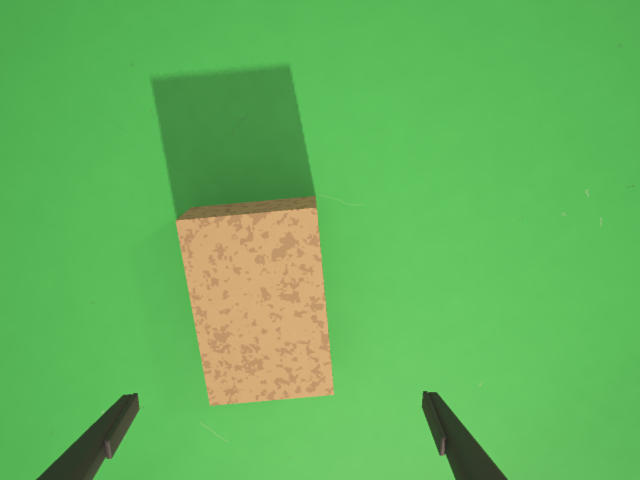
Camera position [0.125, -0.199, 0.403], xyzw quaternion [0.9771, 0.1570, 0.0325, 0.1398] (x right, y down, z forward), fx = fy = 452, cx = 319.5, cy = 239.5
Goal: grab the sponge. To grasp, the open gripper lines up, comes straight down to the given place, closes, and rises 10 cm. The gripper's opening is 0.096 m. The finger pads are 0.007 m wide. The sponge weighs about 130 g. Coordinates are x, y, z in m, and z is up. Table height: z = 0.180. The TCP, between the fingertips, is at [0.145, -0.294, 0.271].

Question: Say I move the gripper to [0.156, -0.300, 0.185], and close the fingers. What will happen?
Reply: A finger hits the sponge on the way in.

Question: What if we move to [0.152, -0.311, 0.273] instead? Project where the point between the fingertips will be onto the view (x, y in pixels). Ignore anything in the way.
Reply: [285, 449]
